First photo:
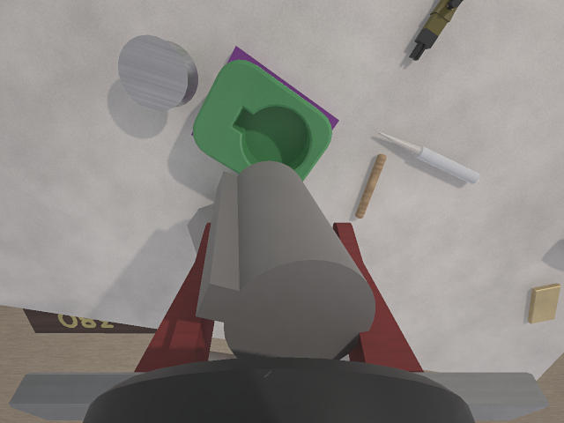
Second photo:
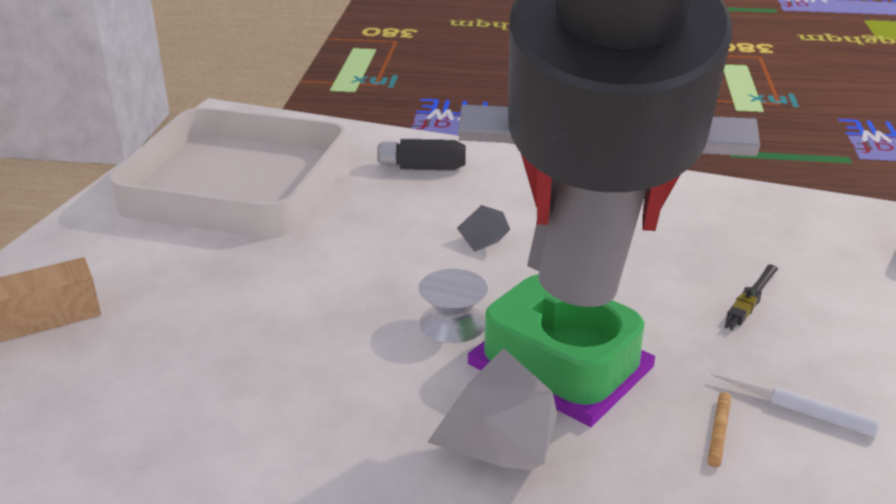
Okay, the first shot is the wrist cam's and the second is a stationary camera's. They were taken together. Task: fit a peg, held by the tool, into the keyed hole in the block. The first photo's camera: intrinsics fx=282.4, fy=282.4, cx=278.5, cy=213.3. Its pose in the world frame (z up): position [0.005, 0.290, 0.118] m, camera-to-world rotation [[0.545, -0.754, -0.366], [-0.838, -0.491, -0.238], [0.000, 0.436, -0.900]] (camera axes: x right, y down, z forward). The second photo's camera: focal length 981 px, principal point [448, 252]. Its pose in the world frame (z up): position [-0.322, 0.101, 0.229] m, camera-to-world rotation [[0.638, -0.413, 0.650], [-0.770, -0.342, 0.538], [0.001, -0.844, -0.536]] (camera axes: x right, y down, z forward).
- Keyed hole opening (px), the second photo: [580, 321]
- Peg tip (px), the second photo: [577, 282]
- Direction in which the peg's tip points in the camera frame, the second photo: [-0.14, 0.83, 0.55]
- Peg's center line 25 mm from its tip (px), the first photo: [275, 225]
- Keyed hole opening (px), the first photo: [275, 142]
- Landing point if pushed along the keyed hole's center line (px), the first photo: [270, 175]
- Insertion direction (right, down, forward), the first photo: [0.00, -0.44, 0.90]
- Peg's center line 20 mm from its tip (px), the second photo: [588, 241]
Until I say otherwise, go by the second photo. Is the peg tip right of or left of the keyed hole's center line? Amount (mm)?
2.4 mm left
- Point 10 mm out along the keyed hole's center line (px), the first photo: [275, 147]
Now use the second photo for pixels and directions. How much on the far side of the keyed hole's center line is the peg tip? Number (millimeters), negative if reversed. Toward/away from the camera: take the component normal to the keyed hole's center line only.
-16.9
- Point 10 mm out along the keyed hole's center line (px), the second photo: [581, 302]
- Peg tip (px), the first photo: [267, 197]
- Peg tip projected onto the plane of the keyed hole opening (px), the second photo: [572, 344]
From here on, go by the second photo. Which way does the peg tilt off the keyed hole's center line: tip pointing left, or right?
Left
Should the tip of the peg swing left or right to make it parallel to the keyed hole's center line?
Right
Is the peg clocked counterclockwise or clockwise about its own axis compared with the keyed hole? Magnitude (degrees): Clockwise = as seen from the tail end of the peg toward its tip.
8 deg counterclockwise
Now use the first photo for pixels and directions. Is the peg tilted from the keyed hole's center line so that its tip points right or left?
Left
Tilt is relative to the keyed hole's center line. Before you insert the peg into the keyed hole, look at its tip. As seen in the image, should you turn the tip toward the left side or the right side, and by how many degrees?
The right side, 8 degrees
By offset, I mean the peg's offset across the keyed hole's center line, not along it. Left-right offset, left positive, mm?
3.2 mm
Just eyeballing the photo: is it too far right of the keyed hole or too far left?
It's too far left.
